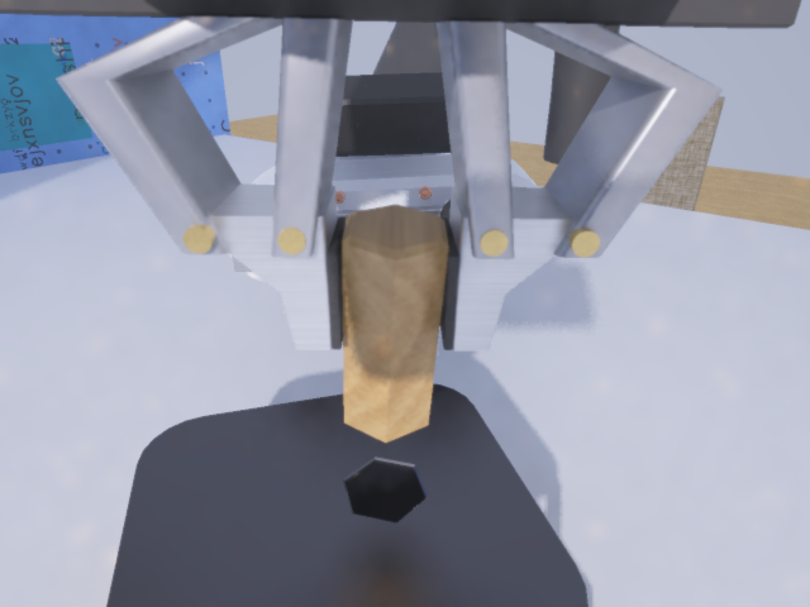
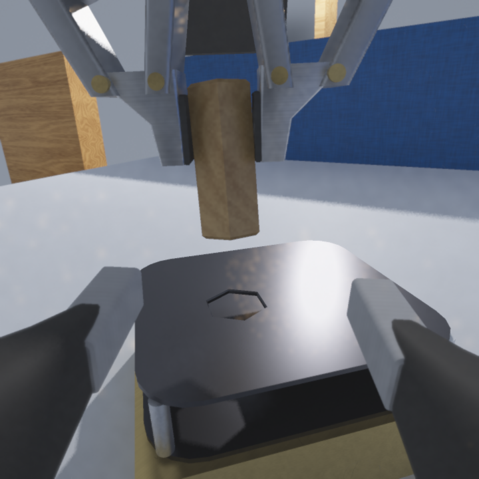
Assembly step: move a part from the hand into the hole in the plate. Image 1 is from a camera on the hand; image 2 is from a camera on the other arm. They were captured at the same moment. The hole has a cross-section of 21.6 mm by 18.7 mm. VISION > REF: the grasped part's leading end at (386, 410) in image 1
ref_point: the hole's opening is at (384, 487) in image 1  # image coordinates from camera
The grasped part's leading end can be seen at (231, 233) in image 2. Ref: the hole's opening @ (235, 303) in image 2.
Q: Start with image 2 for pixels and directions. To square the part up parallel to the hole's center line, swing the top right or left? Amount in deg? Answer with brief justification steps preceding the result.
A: Tip at (231, 233)
30 mm back along its center line: (223, 141)
If it were straight, that would be at (227, 141)
The difference has a component of 3.2 px left
At about 3.22 px/mm, that's 3.2 / 3.22 = 1.0 mm
Its top leans asin(1.0 / 30) = 2° that way, so its tip points right
Answer: Right, 2°
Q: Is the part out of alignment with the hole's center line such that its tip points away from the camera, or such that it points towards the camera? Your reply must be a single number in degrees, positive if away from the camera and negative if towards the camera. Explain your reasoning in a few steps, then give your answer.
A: If it were straight, the part would be seen about 70° from end-on
It's seen about 78° from end-on
Its top leans 78 - 70 = 8° away from the camera, so its tip points towards the camera
Answer: -8
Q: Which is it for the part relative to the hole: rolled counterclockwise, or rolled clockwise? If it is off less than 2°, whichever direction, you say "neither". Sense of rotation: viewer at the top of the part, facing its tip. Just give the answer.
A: Clockwise
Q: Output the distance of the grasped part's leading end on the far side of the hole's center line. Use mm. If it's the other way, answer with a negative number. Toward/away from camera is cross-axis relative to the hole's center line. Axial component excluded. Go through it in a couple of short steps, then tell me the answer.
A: Image 2: tip at (231, 233), hole at (235, 303)
Image 1: tip at (386, 410), hole at (384, 487)
Let g be the gap along the axis, d the offset away from image 2's camera, and s the offset to the right in image 2
s ≈ -0.3 mm
In image 2 it looks 22.9 mm out along the axis: 0.86 g + 0.51 d = 22.9
In image 1 it looks 16.8 mm out along the axis: 0.69 g - 0.72 d - 0.02 s = 16.8
Solving: g = 25.8 mm, d = 1.4 mm
Answer: 1.4
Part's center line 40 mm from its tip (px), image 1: (394, 258)
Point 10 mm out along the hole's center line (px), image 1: (384, 457)
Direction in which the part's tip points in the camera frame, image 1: [-0.06, 0.82, 0.56]
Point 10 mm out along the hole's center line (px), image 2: (234, 278)
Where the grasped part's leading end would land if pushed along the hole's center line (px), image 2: (234, 301)
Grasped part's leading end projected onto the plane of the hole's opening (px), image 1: (386, 491)
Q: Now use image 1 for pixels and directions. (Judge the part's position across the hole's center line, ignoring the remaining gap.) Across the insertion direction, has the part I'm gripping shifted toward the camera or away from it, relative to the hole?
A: It has shifted toward the camera.
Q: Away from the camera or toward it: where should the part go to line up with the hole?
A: Away from it
